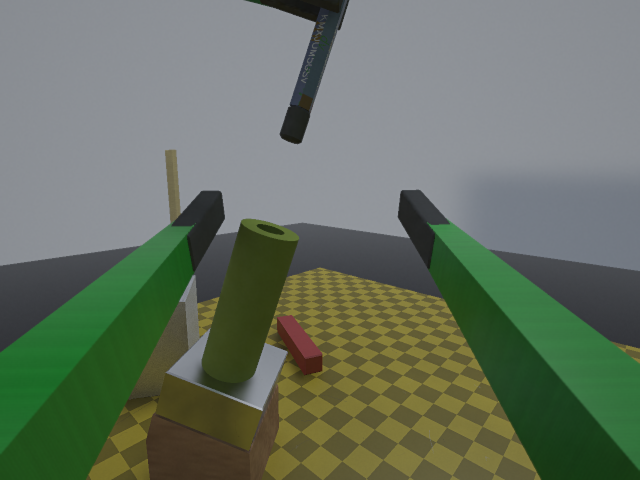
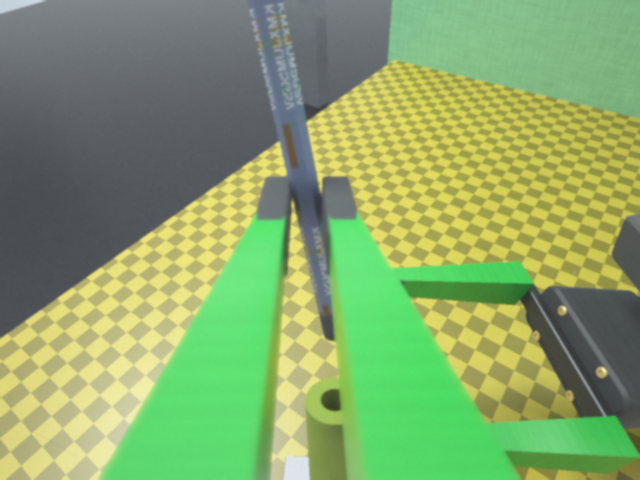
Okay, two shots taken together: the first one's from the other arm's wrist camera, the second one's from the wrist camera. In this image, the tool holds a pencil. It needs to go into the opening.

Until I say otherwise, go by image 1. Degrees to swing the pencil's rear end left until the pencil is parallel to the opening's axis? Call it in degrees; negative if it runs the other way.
1

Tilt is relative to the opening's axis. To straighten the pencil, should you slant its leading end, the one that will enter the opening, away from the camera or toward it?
away

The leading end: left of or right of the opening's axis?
Left

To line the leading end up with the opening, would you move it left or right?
Right

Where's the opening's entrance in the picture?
(270, 229)

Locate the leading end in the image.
(289, 140)

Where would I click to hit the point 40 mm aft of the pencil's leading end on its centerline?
(322, 39)

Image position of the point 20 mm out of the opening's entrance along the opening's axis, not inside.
(284, 183)

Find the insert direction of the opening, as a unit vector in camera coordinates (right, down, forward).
[-0.32, 0.92, 0.22]

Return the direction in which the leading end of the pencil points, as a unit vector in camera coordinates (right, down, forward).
[-0.32, 0.95, 0.07]

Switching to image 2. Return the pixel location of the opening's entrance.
(334, 399)

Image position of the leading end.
(336, 335)

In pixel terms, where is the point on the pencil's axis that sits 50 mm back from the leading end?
(310, 215)

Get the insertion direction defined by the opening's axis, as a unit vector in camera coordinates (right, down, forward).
[0.03, 0.89, 0.45]

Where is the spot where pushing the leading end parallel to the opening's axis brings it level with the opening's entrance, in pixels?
(336, 405)

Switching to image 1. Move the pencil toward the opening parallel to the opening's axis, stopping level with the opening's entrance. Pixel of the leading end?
(263, 227)
